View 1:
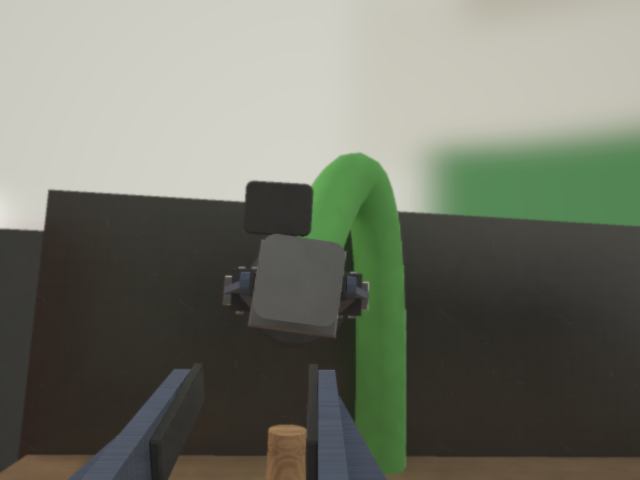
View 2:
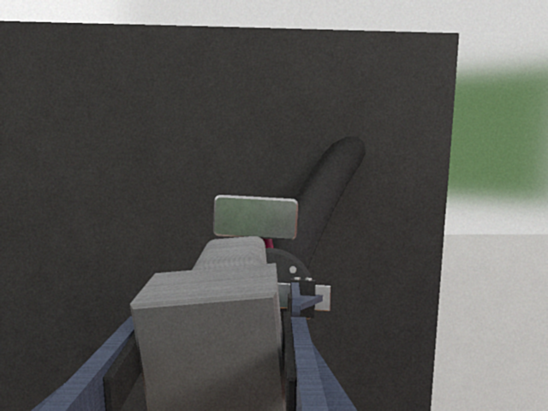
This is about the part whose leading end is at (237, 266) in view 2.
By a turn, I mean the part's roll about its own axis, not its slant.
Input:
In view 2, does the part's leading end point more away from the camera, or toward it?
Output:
away
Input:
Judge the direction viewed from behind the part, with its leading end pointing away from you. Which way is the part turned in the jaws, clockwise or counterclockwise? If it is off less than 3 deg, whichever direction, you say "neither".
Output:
counterclockwise
